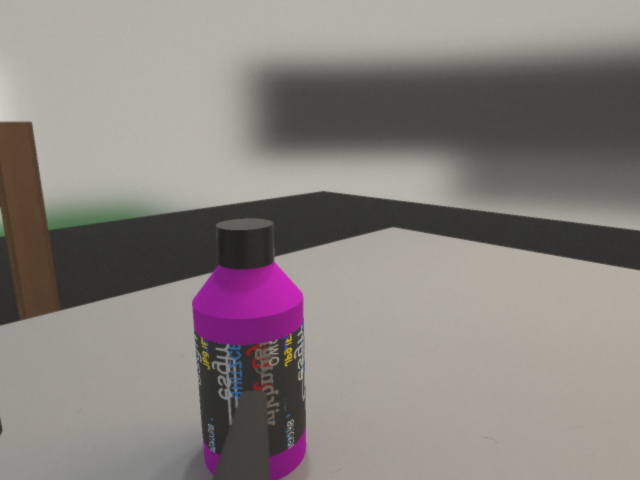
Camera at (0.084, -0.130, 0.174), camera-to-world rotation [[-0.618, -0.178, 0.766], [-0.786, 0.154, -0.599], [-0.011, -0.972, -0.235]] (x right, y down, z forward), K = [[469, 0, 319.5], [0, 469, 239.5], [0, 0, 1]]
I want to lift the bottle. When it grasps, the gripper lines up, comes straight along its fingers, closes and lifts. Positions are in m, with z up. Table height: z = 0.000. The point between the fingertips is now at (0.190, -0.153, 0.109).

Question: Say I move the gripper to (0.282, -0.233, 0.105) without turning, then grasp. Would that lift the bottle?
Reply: No.

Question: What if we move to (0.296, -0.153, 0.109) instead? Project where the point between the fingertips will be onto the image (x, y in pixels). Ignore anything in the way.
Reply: (45, 293)

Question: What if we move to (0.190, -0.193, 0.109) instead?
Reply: (266, 360)

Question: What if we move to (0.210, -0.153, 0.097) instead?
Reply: (105, 419)

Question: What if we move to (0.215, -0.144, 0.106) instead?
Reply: (61, 393)
